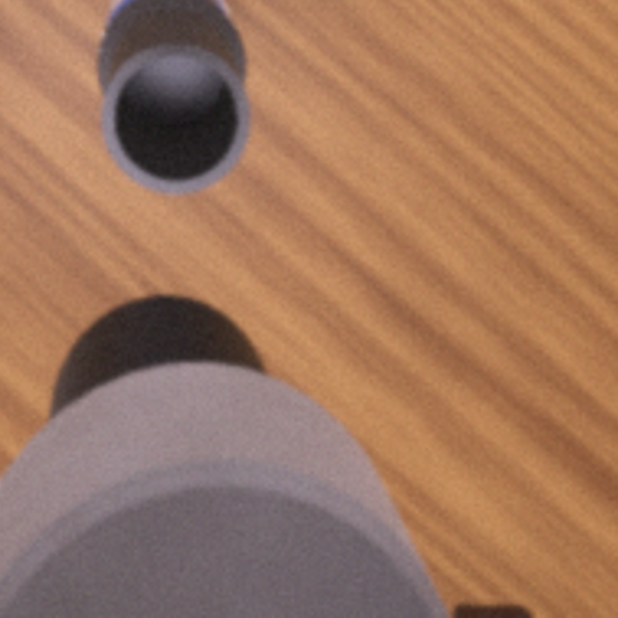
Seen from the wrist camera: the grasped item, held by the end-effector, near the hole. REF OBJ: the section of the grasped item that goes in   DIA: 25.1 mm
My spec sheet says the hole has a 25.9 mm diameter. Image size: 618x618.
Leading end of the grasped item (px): (161, 412)
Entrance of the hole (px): (175, 118)
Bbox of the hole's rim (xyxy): [114, 56, 237, 181]
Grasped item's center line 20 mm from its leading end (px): (185, 584)
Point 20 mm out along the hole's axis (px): (179, 158)
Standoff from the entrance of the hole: 73.6 mm
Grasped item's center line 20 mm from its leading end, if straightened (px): (163, 604)
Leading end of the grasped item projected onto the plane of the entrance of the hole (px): (158, 141)
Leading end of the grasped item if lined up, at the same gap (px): (195, 368)
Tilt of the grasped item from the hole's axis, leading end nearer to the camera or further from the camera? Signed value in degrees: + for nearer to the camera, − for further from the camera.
-4
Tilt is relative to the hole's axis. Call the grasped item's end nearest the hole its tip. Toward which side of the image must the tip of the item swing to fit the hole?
Right
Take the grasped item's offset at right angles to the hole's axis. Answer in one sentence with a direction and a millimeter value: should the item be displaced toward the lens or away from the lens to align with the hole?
It should be displaced 4.5 mm toward the lens.
